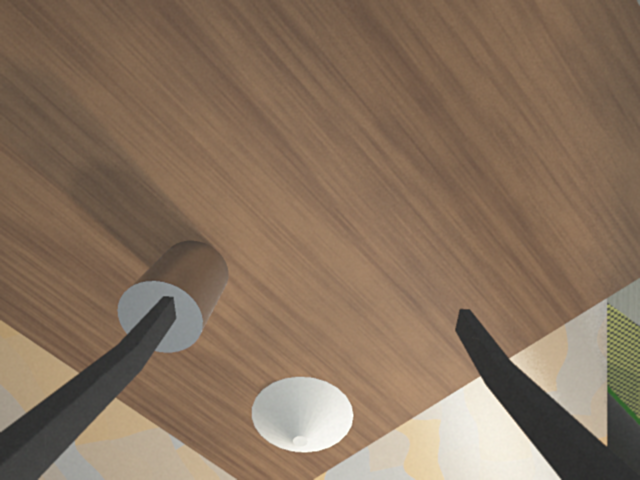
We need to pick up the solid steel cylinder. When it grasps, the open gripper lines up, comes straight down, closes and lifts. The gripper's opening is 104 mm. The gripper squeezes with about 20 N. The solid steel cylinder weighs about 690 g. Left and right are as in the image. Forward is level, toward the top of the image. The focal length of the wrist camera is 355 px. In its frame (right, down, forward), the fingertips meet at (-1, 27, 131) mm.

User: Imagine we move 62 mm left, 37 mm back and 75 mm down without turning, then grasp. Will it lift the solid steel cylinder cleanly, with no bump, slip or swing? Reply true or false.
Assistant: true

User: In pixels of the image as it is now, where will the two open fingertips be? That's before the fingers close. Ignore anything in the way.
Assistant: (131, 291) and (302, 298)

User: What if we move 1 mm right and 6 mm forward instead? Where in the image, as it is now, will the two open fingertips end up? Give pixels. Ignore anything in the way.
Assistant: (176, 294) and (462, 306)

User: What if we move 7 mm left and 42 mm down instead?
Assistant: (196, 259) and (413, 268)

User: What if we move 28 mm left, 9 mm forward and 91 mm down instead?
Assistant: (185, 211) and (359, 218)

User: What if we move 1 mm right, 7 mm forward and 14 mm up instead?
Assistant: (157, 313) and (479, 326)

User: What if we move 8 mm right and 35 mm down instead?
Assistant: (221, 265) and (447, 275)

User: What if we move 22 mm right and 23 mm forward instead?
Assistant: (229, 251) and (532, 264)

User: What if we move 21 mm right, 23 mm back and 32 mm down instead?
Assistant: (252, 312) and (470, 321)

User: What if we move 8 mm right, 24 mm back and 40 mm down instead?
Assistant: (230, 305) and (439, 313)
